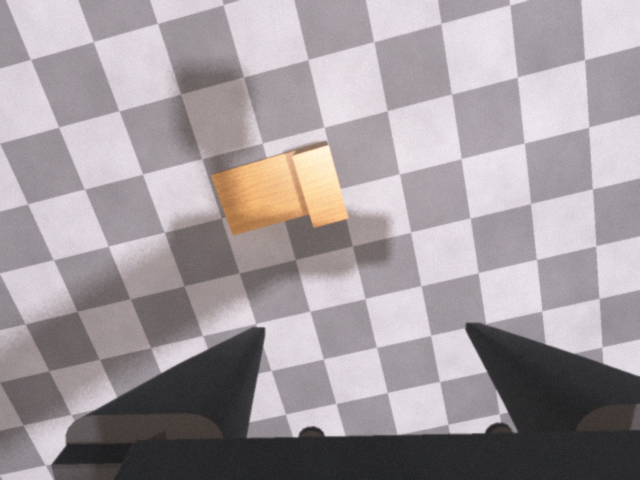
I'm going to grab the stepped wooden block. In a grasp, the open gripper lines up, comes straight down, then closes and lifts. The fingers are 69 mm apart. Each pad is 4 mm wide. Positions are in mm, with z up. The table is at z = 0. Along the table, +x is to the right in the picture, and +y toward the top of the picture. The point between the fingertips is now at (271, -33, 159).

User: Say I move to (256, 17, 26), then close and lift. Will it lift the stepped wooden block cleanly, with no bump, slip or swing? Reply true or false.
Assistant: true
